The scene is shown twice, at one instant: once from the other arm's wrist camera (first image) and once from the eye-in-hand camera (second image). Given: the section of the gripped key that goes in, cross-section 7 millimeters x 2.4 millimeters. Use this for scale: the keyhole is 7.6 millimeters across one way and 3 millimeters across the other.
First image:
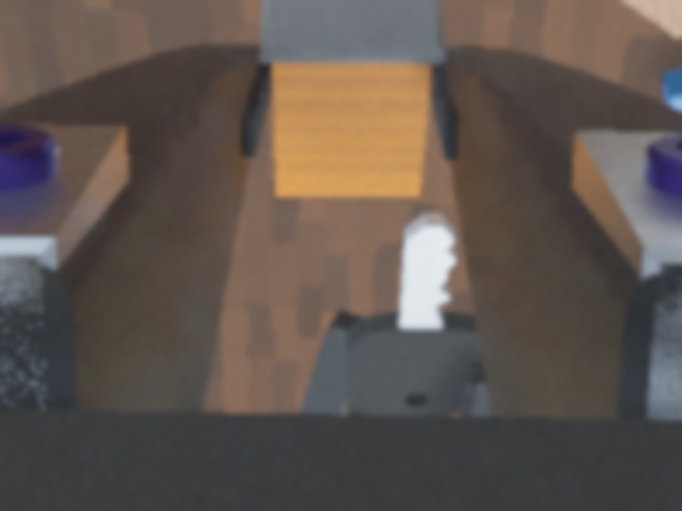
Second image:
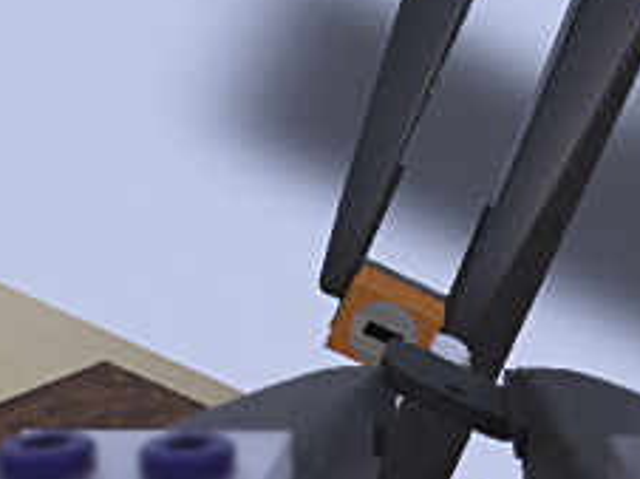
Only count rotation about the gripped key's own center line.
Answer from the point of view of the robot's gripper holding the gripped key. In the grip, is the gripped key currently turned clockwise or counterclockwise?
Clockwise
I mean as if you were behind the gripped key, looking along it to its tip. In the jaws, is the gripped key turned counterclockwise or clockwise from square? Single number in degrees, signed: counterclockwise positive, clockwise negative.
-25
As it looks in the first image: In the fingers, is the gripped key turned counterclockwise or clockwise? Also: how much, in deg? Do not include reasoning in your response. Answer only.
Counterclockwise, 25 degrees
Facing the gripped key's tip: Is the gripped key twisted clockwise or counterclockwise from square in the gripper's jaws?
Counterclockwise
